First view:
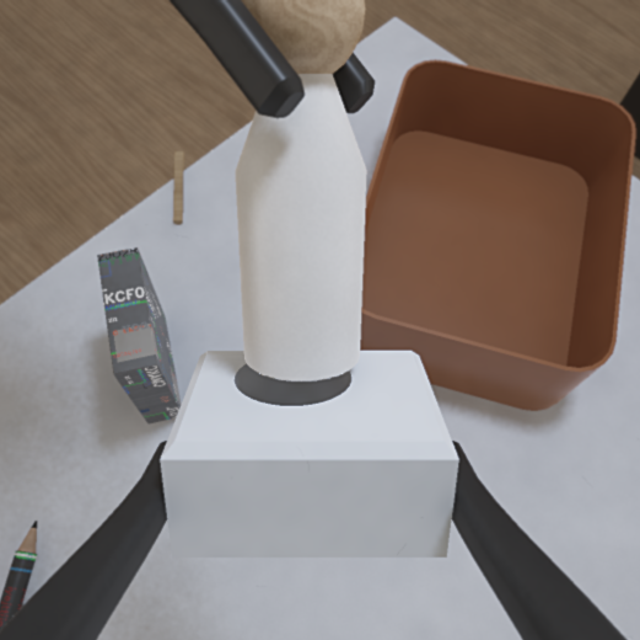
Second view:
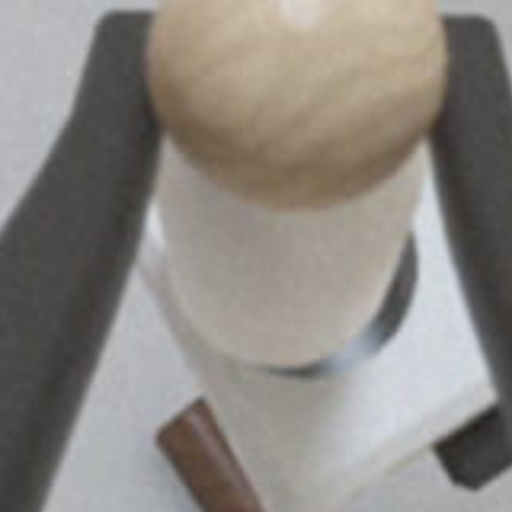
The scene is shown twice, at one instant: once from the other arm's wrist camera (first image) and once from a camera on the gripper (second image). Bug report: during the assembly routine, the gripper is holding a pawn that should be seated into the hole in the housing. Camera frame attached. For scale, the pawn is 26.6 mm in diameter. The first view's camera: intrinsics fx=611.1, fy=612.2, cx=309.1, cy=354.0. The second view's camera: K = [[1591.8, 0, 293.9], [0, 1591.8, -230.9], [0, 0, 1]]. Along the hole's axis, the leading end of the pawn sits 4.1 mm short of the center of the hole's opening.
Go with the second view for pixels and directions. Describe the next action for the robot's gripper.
Move the pawn 3 mm right. Then push it straight in.
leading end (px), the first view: (302,356)
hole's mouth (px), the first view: (293,377)
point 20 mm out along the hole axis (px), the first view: (292,294)
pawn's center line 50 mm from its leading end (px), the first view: (300,125)
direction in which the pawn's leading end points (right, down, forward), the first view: [0.00, 0.91, 0.42]
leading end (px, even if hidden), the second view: (280,249)
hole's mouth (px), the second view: (307,260)
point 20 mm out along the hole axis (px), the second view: (313,221)
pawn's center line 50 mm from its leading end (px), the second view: (290,128)
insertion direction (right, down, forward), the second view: [-0.03, 0.48, 0.88]
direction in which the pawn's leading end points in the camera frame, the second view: [-0.03, 0.48, 0.88]
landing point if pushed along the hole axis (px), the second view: (279,256)
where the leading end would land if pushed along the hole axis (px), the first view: (302,372)
